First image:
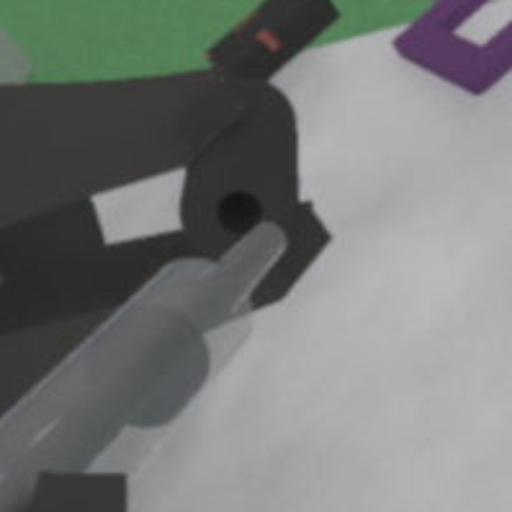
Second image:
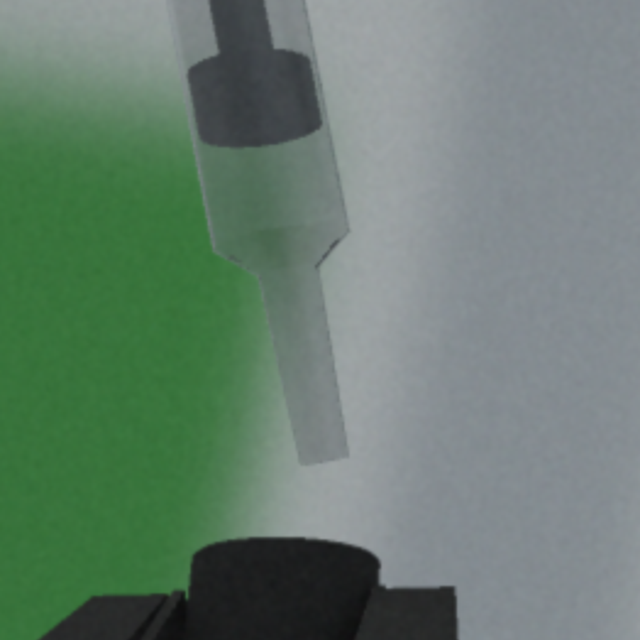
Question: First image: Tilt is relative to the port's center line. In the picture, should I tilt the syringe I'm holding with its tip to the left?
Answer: Yes
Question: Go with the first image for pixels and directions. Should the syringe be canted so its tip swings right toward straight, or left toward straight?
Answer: Left
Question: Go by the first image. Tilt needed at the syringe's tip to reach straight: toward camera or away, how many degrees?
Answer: Away, 2°
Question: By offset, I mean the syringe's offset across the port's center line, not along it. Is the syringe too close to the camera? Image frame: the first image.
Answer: Yes.
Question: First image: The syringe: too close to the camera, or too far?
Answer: Too close
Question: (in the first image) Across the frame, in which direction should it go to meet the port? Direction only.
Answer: left
